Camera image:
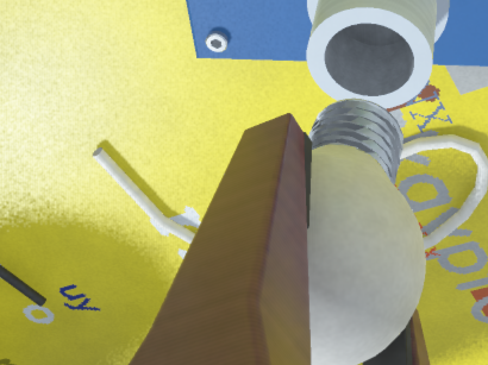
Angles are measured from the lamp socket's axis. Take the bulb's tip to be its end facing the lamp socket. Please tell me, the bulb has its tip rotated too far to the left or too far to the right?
Too far to the right.
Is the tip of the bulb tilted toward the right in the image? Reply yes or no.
yes
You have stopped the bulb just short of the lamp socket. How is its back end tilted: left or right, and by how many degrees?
Left, 5°
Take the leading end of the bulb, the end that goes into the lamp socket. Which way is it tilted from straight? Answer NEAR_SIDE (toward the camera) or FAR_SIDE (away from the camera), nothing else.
FAR_SIDE
